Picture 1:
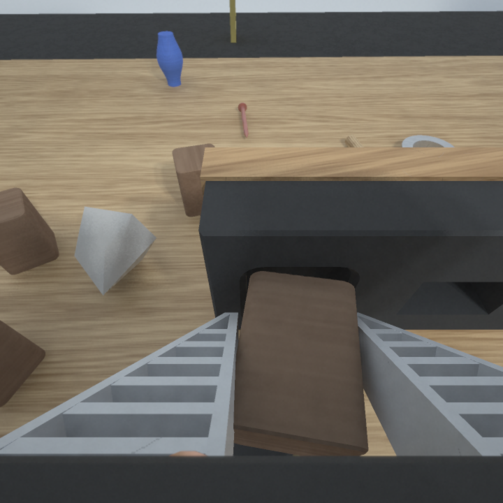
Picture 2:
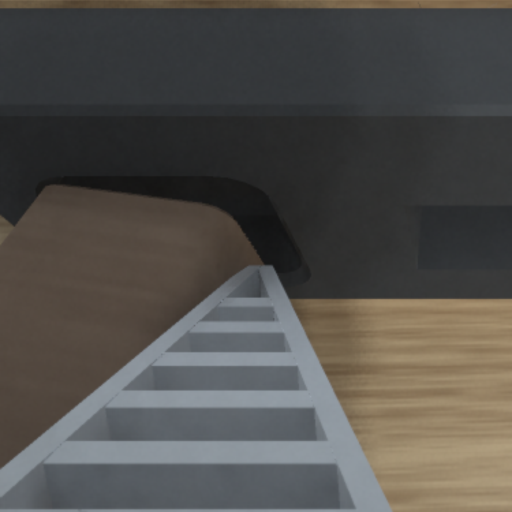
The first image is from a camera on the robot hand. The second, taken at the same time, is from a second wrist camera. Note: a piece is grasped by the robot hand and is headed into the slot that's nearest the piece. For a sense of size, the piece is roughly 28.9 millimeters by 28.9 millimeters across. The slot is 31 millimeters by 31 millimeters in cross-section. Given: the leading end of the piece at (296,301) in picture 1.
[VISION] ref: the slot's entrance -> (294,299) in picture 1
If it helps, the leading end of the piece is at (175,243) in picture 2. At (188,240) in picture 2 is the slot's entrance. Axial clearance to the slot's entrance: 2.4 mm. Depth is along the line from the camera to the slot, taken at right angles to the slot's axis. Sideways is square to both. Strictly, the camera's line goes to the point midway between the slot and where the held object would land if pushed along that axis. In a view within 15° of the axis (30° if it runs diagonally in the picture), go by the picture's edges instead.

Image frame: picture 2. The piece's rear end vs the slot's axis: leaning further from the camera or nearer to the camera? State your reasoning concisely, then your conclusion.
If it were straight, the piece would be seen about 64° from end-on
It's seen about 69° from end-on
Its rear end leans 69 - 64 = 5° further from the camera, so its leading end points nearer to the camera
So: further
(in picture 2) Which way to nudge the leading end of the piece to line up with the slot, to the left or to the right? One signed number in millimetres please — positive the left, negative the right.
-1.7
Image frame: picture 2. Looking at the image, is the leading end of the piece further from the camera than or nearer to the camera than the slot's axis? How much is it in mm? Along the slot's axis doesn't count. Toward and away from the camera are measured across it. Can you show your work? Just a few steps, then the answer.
Picture 2: leading end at (175,243), slot at (188,240)
Picture 1: leading end at (296,301), slot at (294,299)
Let g be the gap along the axis, d the offset away from picture 2's camera, and s the offset to the right in picture 2
s ≈ -1.7 mm
In picture 2 it looks 0.9 mm out along the axis: 0.89 g + 0.45 d = 0.9
In picture 1 it looks 0.5 mm across the axis (right is positive): -0.67 d + 0.74 s = 0.5
Solving: g = 2.3 mm, d = -2.6 mm
So: 2.6 mm nearer
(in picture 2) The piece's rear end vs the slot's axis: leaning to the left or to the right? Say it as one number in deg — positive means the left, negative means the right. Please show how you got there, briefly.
Leading end at (175,243)
20 mm back along its center line: (103,371)
If it were straight, that would be at (124,372)
The difference has a component of 20.8 px to the left
At about 8.34 px/mm, that's 20.8 / 8.34 = 2.5 mm
Its rear end leans asin(2.5 / 20) = 7° that way, so its leading end points to the right
So: 7
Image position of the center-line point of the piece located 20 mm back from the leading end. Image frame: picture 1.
(292,366)
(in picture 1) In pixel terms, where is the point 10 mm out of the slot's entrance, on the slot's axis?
(298,328)
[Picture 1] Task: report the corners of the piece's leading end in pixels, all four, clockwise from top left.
(252,269), (355,282), (331,326), (251,315)
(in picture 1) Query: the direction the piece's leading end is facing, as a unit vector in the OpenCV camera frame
[0.15, -0.78, 0.61]
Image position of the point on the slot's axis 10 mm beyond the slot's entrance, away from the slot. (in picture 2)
(167,297)
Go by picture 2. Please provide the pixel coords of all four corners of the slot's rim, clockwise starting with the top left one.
(35,184), (252,184), (306,282), (139,282)
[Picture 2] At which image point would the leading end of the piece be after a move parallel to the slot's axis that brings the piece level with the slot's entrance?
(180,230)
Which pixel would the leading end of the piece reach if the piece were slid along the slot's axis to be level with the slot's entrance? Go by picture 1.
(295,294)
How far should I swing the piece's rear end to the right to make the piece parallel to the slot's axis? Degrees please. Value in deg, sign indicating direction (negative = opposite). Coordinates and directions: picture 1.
9
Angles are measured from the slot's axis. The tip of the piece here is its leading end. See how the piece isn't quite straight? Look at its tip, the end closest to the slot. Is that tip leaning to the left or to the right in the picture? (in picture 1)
Right
